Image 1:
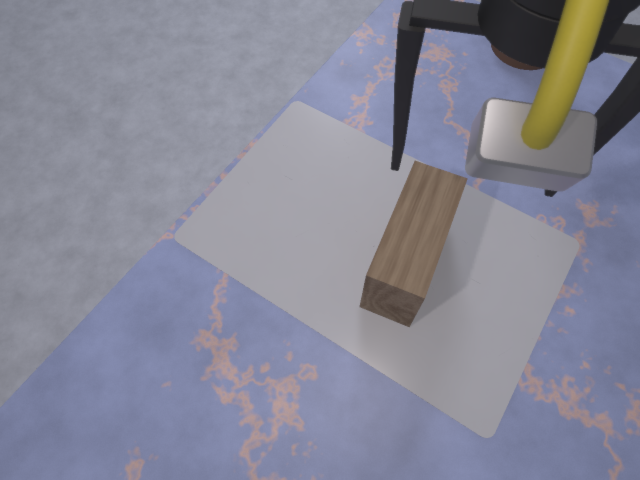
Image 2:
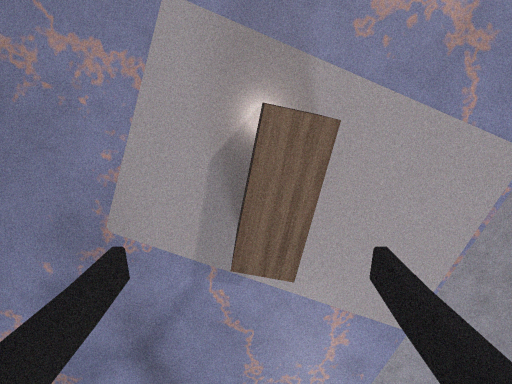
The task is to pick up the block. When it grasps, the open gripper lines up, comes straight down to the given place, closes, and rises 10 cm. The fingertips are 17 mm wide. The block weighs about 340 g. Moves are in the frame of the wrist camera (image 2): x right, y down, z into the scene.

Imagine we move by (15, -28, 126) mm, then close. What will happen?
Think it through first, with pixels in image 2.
Open fingertips: (210, 195) and (329, 194)
Their height above the table: 48 mm
Way in: clear.
The fingers overlap it by 34 mm from their tips.
Width at the pads: 57 mm
Once gripped, the pads press on it about 10° from head-on.
Weight: about 340 g
Center of mass: (277, 186), 6 mm horizontally from the middle of where it's gripped
The pads can hold that.
Answer: It's held firmly, and lifts cleanly.

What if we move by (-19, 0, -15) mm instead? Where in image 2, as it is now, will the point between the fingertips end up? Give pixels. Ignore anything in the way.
(198, 274)

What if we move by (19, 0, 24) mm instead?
(287, 251)

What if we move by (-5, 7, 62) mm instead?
(243, 250)

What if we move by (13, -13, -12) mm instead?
(282, 238)
